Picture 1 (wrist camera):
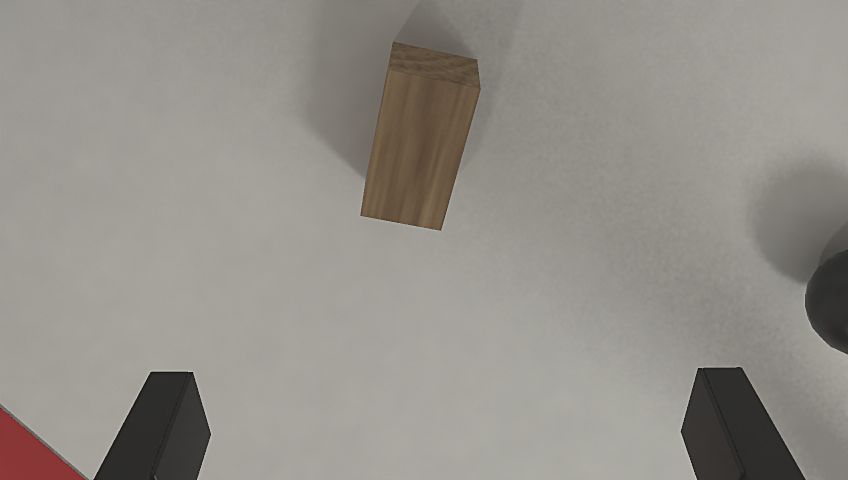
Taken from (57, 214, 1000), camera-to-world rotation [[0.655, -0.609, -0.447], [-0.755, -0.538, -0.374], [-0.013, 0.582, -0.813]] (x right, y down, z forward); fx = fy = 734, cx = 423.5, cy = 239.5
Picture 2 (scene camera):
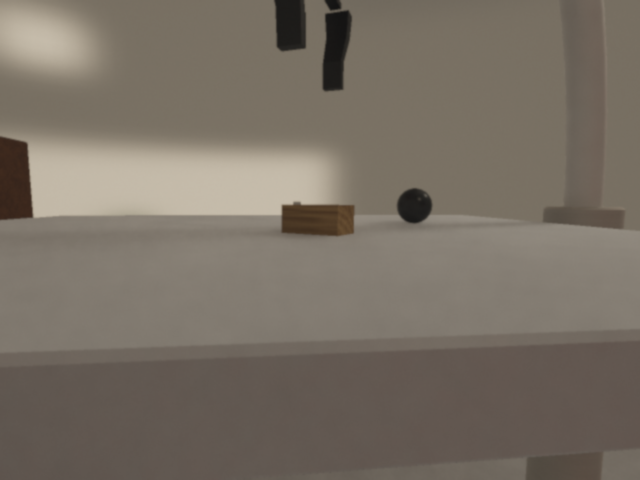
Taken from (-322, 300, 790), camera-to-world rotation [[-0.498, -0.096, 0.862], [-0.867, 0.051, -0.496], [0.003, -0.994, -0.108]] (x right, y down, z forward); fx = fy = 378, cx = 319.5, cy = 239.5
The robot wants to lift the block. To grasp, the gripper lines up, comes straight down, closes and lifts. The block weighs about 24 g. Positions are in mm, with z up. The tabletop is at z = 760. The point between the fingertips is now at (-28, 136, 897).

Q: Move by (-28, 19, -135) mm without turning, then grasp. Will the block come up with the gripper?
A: Yes

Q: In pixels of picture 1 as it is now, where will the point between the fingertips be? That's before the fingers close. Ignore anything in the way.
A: (350, 135)

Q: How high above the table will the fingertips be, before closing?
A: 2 mm

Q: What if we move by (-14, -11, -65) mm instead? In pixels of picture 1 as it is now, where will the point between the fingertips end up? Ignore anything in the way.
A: (437, 275)

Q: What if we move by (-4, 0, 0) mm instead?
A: (430, 412)

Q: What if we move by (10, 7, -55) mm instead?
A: (448, 205)

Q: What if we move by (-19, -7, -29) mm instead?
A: (413, 363)
